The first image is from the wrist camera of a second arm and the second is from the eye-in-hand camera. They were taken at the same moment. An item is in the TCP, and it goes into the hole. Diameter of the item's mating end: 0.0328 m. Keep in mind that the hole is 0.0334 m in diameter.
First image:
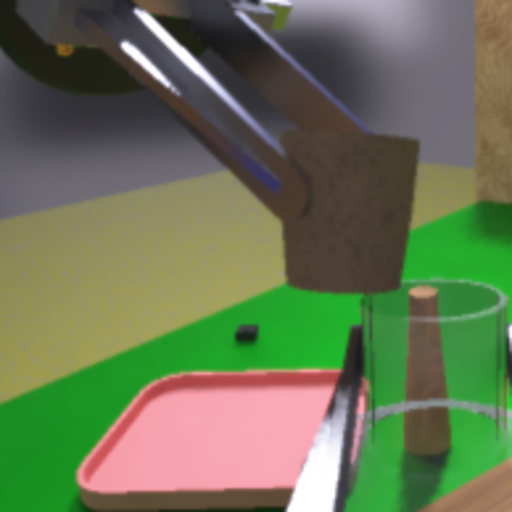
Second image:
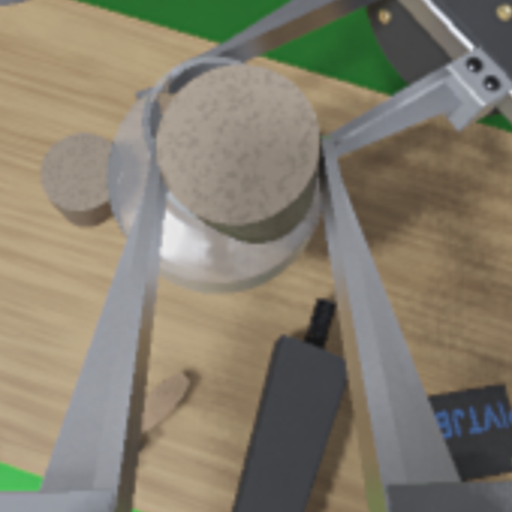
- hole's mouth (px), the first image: (434, 297)
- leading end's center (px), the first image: (344, 284)
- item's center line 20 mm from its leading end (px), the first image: (347, 206)
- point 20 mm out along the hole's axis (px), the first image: (433, 220)
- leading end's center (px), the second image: (257, 186)
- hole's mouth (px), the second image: (211, 118)
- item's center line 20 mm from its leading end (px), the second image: (247, 164)
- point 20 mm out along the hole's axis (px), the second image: (207, 90)
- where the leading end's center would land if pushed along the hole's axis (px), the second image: (257, 189)
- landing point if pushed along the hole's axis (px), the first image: (344, 297)

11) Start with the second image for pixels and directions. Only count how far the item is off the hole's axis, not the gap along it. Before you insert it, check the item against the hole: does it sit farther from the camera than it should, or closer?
Closer

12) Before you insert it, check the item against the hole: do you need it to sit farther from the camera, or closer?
Farther

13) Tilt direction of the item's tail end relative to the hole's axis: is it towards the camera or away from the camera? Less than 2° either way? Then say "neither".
neither

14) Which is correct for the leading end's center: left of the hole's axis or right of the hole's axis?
right

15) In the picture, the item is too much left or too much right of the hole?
Too much right

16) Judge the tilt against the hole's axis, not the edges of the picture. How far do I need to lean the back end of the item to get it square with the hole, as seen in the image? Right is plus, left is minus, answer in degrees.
7°

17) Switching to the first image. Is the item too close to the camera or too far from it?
Too far

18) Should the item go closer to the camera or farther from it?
Closer

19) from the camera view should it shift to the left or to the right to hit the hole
to the right

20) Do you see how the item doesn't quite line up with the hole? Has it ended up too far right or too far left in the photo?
It's ended up too far left.
